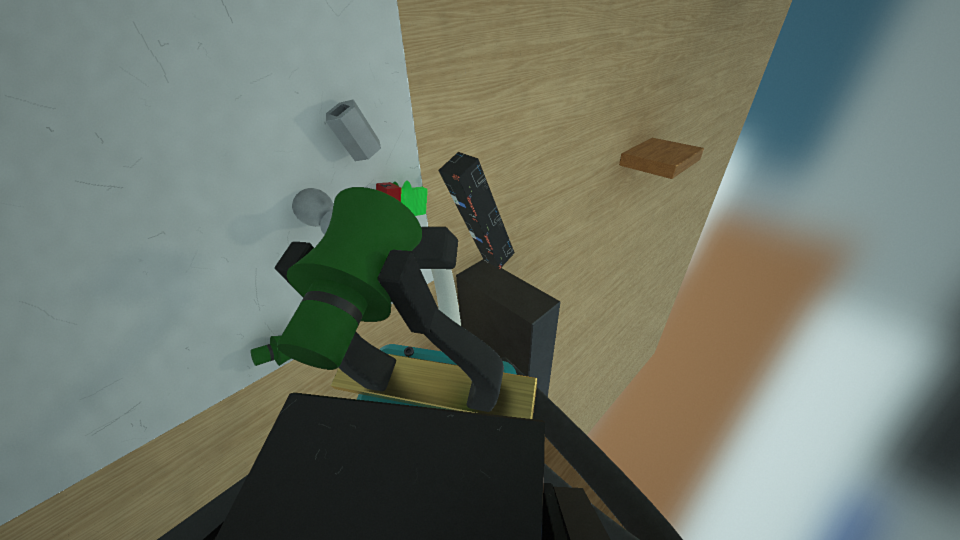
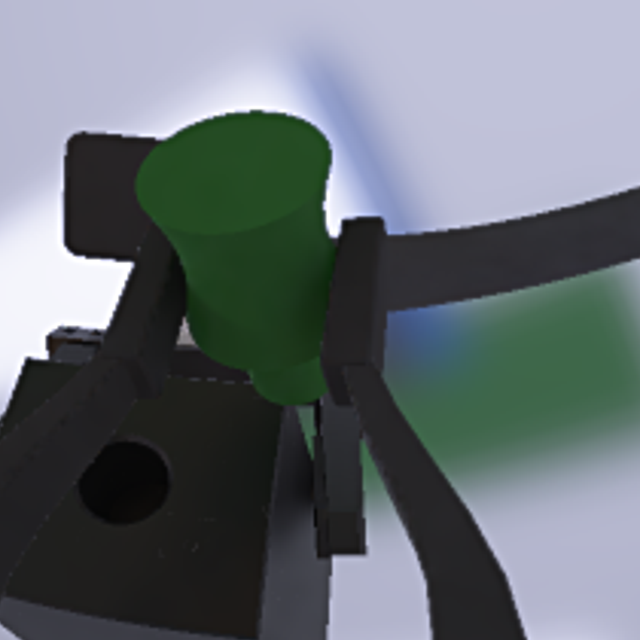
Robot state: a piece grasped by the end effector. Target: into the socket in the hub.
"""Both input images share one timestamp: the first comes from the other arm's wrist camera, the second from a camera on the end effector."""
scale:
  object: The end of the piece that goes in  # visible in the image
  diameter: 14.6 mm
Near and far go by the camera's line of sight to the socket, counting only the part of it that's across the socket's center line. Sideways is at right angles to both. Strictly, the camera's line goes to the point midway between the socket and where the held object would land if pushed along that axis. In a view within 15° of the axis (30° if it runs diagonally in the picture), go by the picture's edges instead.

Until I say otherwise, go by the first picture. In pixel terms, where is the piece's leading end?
(307, 357)
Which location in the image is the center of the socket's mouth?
(435, 440)
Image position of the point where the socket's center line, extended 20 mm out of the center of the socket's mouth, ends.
(452, 363)
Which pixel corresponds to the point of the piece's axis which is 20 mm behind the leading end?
(345, 286)
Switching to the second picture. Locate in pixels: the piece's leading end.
(295, 372)
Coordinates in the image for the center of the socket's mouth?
(121, 478)
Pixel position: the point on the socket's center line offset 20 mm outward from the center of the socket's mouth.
(82, 416)
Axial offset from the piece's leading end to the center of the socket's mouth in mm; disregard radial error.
9 mm
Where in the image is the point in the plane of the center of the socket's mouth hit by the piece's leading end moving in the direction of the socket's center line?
(303, 402)
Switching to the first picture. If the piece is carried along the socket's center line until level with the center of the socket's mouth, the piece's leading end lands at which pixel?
(287, 396)
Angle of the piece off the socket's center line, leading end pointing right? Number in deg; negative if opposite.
-2
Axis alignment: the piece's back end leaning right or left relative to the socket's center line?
right
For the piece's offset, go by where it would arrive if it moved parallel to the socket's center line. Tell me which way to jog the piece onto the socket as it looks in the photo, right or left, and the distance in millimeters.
Right, 34 millimeters
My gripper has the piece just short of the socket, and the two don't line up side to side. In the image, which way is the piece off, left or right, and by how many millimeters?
Left, 34 mm
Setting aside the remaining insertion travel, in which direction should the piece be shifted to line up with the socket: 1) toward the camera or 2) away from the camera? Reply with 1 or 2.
2
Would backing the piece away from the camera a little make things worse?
No
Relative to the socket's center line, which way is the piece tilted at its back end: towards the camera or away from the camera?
towards
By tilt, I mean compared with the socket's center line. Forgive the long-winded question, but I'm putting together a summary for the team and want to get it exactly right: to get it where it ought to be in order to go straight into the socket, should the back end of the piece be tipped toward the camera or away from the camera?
Away
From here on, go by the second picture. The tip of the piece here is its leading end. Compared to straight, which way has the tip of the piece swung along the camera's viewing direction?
Toward the camera
